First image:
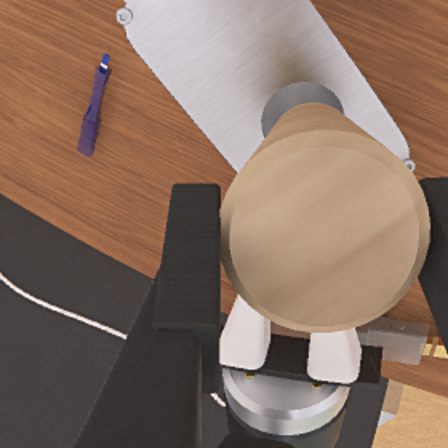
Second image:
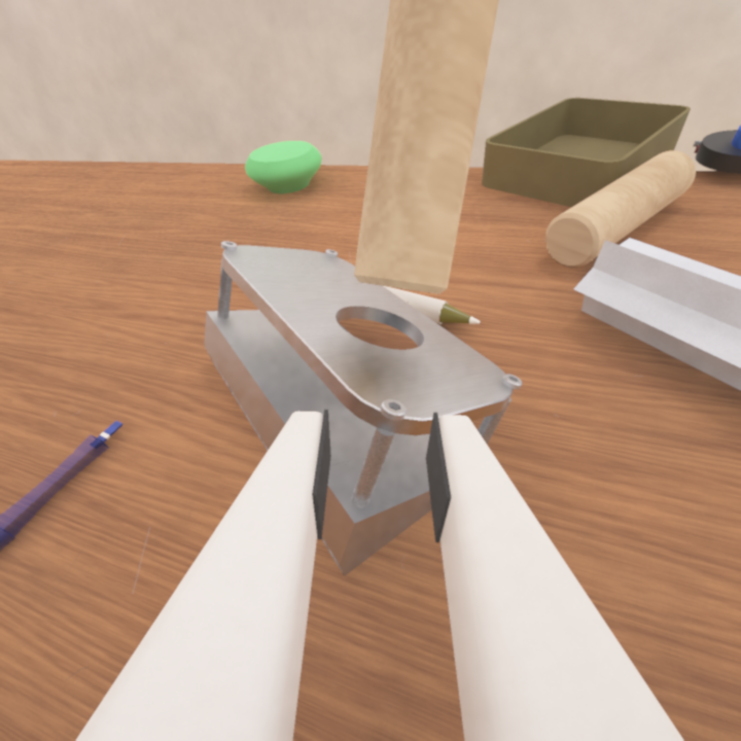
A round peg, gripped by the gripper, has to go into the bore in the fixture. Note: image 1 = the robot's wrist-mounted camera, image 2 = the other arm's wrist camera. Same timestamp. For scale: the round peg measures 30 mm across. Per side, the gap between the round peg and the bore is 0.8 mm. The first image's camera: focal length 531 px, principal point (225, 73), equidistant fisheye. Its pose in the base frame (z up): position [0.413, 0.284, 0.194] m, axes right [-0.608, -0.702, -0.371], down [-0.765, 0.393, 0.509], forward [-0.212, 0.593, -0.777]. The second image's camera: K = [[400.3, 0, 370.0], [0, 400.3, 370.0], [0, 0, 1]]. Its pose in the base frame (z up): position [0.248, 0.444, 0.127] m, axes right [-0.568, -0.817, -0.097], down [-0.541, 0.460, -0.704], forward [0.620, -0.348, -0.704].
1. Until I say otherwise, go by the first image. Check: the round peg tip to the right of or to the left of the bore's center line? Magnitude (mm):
right, 1.2 mm
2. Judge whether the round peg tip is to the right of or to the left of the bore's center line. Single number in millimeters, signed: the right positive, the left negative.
1.2
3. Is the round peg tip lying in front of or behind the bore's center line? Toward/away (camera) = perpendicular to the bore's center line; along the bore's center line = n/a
behind
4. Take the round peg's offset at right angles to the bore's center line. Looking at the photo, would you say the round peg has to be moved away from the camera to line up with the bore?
No
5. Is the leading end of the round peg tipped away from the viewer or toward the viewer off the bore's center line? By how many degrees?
away, 19°
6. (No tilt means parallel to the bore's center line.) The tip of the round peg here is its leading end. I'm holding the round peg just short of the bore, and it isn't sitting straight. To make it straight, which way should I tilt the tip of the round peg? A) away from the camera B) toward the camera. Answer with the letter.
B
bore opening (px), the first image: (303, 122)
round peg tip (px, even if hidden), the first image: (312, 145)
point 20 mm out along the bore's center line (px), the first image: (309, 144)
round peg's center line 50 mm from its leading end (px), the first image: (315, 167)
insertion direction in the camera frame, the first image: [0.04, -0.29, 0.96]
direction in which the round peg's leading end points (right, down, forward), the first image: [0.15, 0.02, 0.99]
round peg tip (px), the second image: (399, 288)
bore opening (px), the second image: (380, 326)
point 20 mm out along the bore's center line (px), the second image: (397, 270)
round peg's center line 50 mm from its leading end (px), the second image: (425, 117)
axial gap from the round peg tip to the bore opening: 15.4 mm
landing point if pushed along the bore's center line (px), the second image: (385, 330)
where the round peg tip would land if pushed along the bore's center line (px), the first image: (308, 128)
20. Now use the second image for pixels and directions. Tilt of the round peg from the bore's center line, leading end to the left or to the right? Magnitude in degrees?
right, 9°
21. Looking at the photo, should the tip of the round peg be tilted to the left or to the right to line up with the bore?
To the left.
